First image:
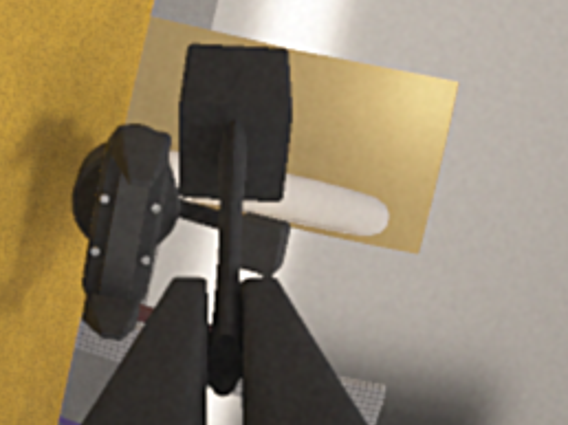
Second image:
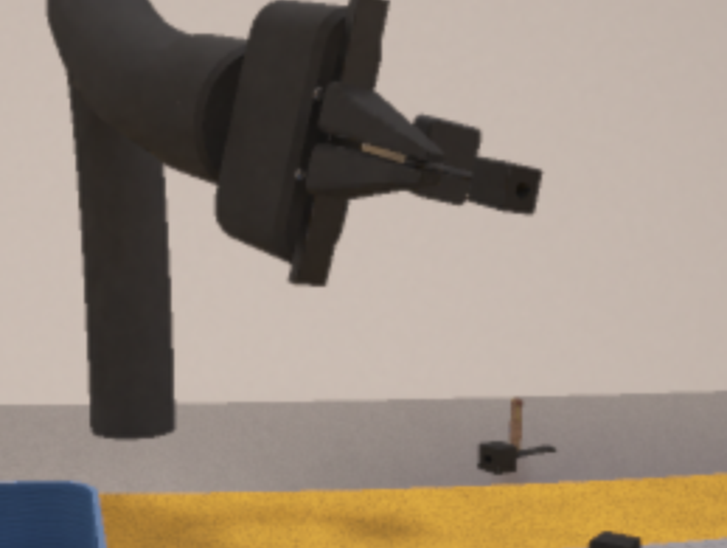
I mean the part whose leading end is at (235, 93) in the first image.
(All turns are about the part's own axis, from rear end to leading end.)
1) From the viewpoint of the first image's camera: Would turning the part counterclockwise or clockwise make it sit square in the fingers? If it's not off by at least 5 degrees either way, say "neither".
neither
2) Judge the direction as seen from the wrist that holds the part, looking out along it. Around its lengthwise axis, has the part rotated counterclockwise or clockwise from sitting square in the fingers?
clockwise
